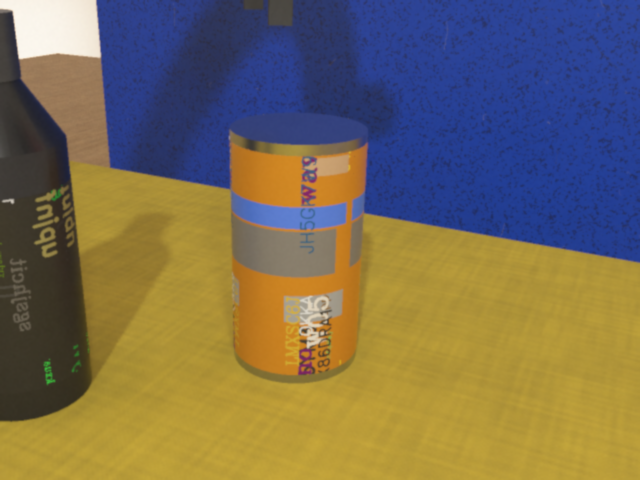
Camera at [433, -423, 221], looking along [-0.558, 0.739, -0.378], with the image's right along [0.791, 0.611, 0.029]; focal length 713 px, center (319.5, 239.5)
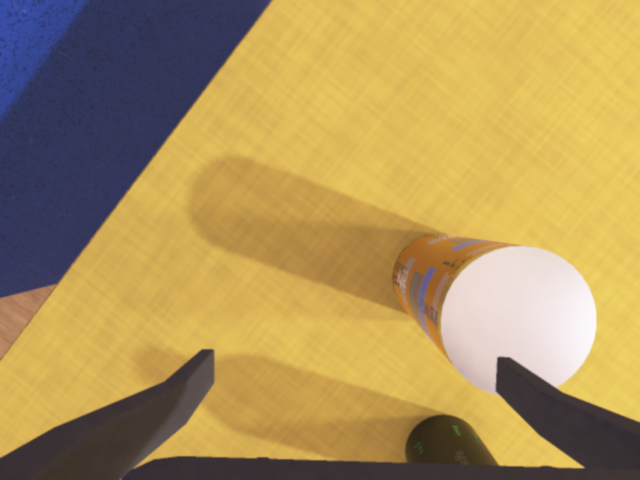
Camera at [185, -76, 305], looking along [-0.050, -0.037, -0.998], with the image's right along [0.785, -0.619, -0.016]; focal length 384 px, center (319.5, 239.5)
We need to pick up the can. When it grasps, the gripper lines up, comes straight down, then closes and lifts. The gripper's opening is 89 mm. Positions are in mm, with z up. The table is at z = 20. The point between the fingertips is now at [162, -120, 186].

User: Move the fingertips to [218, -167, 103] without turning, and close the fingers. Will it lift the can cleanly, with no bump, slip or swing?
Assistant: Yes.

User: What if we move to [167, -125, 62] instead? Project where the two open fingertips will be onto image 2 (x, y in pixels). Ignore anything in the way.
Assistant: [282, 293] and [421, 296]

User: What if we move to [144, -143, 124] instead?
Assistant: [253, 375] and [438, 380]

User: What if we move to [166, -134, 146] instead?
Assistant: [271, 349] and [482, 355]

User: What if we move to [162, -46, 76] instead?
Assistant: [190, 199] and [339, 202]
